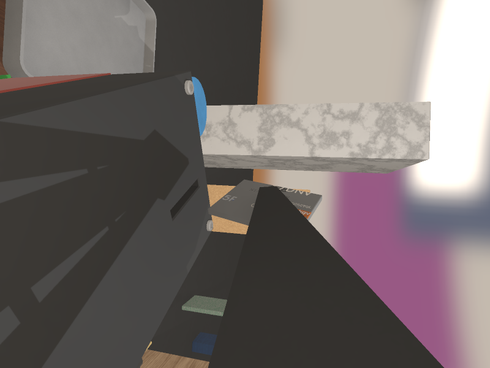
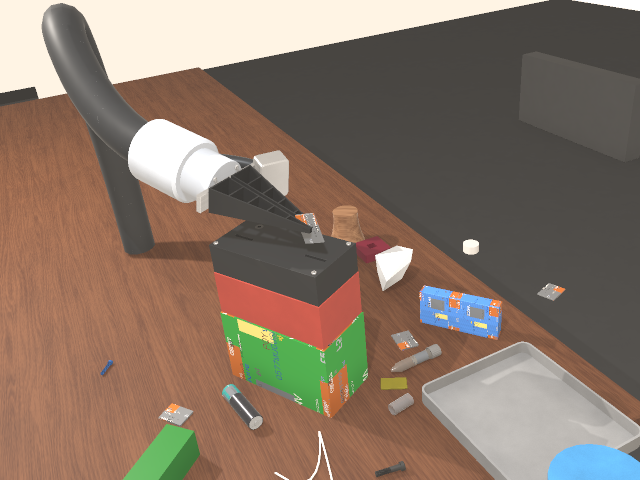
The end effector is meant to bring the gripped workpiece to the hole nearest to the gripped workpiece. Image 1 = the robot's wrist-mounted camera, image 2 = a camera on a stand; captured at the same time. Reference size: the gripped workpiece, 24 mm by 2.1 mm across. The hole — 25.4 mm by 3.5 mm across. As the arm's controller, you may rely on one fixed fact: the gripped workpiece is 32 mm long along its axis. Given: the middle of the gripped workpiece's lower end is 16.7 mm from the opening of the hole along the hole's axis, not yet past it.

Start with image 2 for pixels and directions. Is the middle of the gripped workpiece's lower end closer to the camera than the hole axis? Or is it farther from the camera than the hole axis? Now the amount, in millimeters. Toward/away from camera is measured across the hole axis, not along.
Farther, 1.5 mm
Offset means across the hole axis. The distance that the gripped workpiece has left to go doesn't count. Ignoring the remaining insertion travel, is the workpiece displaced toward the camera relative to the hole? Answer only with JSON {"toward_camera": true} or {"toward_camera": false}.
{"toward_camera": false}
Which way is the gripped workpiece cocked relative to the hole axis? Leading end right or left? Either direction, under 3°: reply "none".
Right
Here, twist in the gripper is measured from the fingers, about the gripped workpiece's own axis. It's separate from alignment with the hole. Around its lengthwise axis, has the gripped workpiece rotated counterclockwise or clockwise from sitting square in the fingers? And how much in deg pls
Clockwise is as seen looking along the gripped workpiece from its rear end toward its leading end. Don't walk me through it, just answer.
0°
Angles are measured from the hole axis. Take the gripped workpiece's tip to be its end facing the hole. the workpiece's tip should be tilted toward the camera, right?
no
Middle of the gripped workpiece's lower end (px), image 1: [227, 195]
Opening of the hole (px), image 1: [186, 197]
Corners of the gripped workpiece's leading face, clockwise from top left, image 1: [207, 208], [243, 179], [244, 183], [208, 213]
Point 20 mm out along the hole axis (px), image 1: [236, 200]
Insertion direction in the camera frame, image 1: [-0.97, -0.05, 0.22]
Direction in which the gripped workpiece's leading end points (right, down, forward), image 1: [-0.86, -0.18, 0.47]
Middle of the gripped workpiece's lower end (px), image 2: [315, 242]
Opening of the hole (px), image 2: [315, 257]
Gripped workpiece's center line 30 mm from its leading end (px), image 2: [304, 216]
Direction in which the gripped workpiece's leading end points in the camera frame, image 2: [0.33, 0.89, 0.30]
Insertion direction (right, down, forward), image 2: [0.09, 0.87, 0.48]
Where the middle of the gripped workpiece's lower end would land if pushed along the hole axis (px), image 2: [316, 256]
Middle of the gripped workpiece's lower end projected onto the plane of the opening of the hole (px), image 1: [186, 192]
